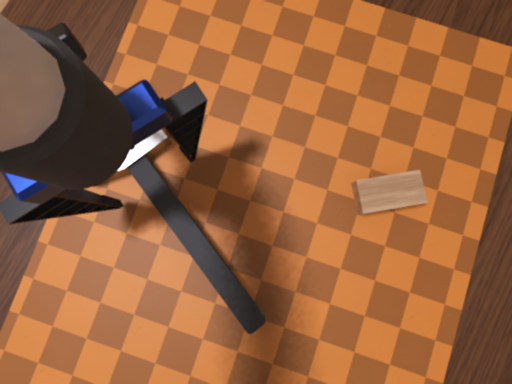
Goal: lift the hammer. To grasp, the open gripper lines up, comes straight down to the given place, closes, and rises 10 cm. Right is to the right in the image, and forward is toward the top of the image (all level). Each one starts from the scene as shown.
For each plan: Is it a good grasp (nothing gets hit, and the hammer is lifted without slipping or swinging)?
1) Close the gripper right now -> Yes
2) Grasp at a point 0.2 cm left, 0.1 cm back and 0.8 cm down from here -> Yes
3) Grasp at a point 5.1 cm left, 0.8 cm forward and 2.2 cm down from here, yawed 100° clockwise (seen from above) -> No
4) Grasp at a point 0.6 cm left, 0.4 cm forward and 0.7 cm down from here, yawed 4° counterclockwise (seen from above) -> Yes
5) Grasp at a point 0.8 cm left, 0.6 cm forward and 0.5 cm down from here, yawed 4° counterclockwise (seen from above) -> Yes
